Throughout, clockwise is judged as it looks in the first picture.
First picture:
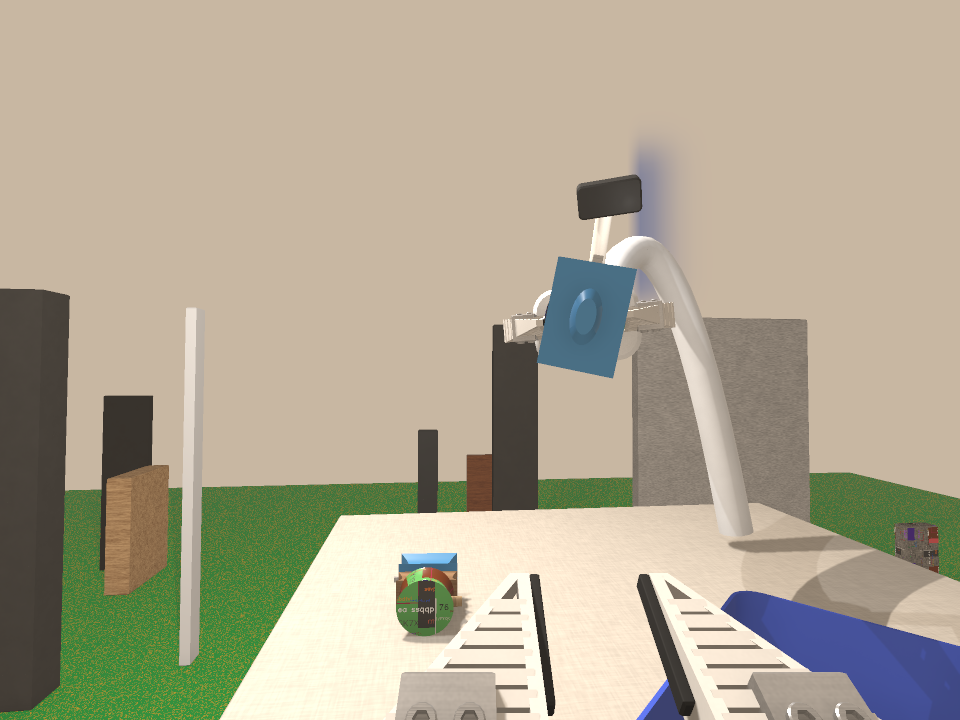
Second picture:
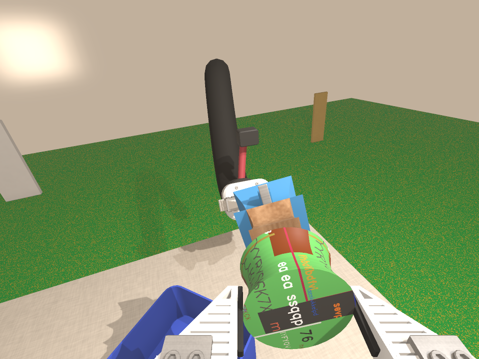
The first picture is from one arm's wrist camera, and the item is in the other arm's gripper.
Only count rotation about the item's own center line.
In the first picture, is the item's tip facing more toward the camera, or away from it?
toward

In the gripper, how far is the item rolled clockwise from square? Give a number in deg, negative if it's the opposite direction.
16

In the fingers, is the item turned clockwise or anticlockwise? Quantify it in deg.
16 deg clockwise

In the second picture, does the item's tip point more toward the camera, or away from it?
away
